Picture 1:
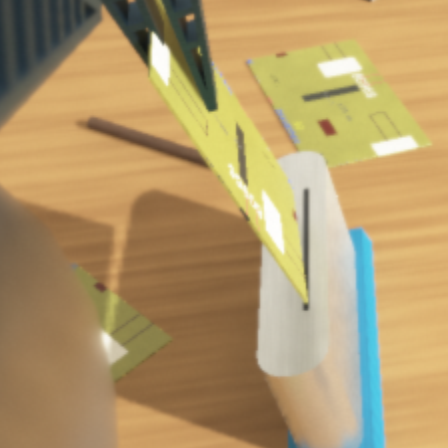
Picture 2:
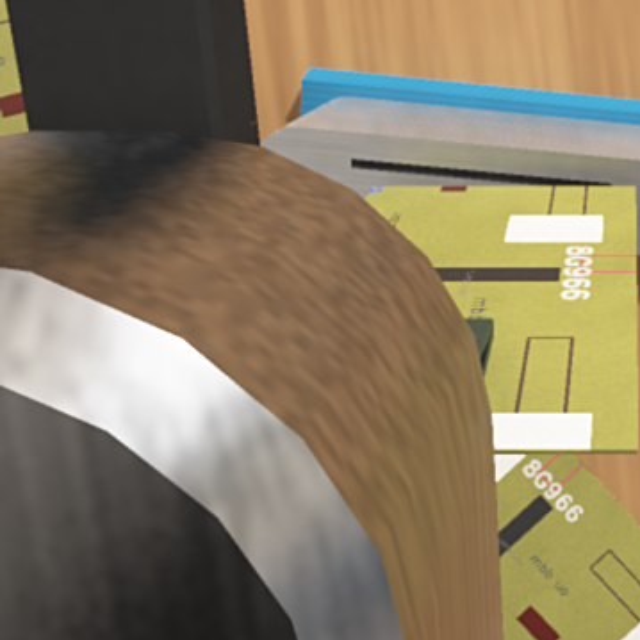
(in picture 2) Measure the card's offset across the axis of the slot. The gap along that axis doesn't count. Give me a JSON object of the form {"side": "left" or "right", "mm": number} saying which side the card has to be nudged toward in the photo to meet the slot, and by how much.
{"side": "left", "mm": 5.6}
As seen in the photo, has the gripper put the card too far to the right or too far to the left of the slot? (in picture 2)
It has put it too far to the right.
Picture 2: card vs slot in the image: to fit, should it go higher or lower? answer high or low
high
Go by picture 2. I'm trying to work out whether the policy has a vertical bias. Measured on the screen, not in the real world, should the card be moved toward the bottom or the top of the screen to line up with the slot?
Top
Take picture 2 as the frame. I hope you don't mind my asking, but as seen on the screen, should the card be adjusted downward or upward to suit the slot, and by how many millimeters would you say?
Upward, 0.9 mm
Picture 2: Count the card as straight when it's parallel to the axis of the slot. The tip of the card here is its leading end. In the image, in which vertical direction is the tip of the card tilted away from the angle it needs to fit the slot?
Up
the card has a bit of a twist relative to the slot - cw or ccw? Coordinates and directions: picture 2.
ccw
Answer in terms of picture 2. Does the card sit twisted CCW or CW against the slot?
It sits twisted 6° CCW.
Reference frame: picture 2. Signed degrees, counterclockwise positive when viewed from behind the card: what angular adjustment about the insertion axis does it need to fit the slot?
-6
